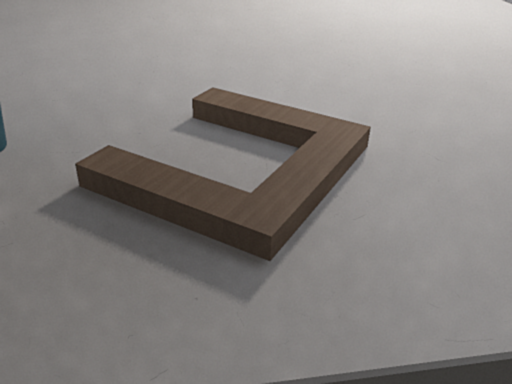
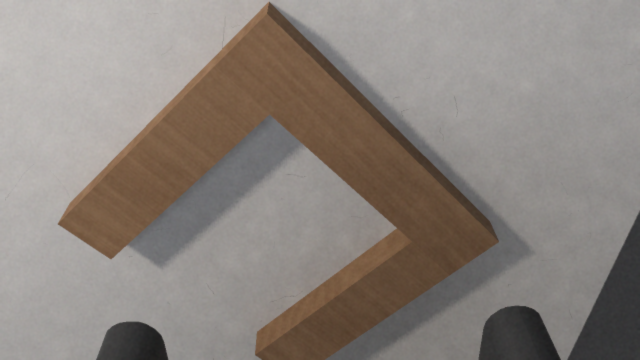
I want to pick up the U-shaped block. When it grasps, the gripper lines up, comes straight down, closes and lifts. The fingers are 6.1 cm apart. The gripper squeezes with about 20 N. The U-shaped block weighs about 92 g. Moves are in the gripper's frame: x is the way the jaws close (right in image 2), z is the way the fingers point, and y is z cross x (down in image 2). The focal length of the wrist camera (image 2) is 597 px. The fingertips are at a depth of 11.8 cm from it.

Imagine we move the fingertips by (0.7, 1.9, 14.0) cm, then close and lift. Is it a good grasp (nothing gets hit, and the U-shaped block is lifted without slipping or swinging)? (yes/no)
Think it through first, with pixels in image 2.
Open fingertips: (259, 119) and (407, 113)
Their height above the table: 0.3 cm
Way in: a finger hits the U-shaped block at (244, 114).
Answer: no

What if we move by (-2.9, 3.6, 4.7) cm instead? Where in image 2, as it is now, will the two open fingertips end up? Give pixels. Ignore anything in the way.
(121, 316) and (327, 308)
